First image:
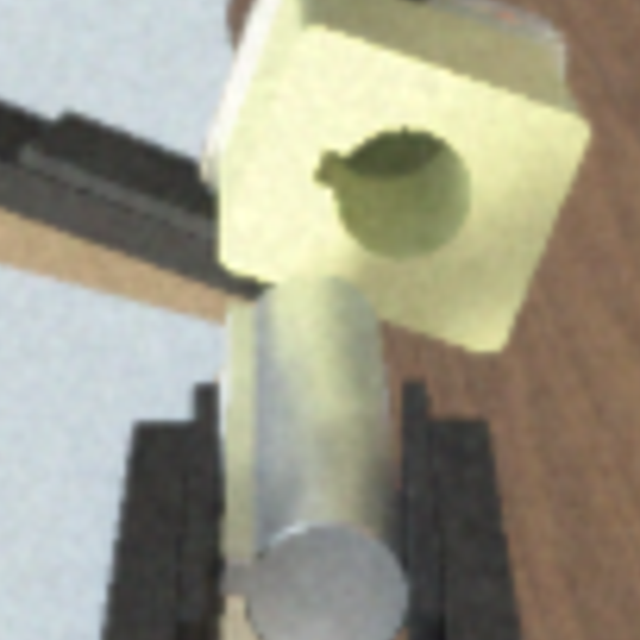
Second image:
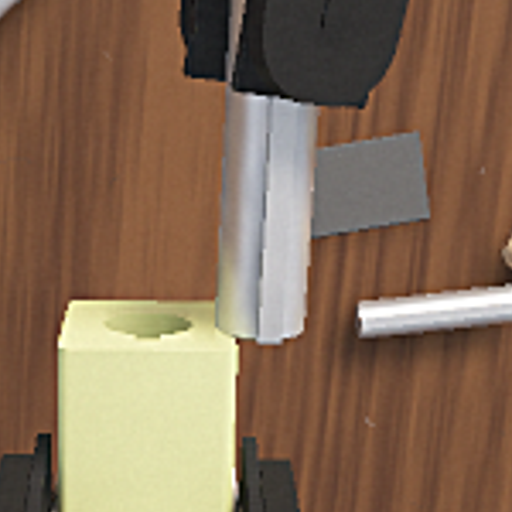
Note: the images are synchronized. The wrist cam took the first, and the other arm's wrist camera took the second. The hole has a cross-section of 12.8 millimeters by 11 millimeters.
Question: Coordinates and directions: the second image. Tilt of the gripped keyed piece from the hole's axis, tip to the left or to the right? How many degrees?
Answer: left, 1 degree

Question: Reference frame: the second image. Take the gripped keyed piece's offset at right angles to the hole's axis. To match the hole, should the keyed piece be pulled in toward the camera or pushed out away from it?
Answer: Pushed out

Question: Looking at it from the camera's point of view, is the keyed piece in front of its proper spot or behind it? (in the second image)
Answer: front

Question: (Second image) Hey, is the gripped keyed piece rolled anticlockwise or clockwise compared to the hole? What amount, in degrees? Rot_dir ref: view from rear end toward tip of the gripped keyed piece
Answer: anticlockwise, 7 degrees
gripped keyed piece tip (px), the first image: (312, 335)
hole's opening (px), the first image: (403, 193)
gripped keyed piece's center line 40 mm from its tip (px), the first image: (325, 556)
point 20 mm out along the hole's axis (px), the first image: (422, 277)
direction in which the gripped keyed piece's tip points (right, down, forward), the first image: [-0.02, -0.34, 0.94]
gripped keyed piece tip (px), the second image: (258, 329)
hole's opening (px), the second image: (148, 324)
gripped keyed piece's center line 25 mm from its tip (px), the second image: (270, 123)
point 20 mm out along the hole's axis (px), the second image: (150, 163)
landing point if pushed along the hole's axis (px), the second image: (258, 331)
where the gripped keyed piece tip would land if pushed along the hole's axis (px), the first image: (312, 334)
